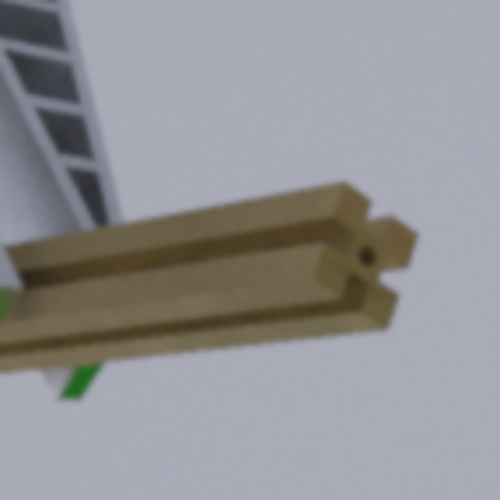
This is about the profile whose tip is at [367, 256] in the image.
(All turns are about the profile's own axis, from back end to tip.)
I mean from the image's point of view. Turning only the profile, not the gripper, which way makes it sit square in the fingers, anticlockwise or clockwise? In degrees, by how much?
anticlockwise, 22°
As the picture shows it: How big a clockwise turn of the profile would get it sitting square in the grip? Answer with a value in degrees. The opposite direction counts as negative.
-22
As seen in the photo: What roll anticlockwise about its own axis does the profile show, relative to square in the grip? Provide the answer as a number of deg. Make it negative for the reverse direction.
-22
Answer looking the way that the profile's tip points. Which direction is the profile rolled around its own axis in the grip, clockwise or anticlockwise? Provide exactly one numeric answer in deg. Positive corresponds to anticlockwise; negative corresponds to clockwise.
22
